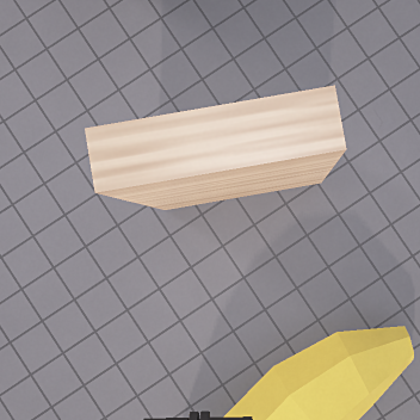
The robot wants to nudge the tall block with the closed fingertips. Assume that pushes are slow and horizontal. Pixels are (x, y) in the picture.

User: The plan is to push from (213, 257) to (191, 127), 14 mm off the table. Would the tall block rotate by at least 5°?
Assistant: Yes.

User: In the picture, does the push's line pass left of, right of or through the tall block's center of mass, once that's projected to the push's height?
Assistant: Left of it

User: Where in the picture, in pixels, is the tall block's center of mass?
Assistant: (230, 162)

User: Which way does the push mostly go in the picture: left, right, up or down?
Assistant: up
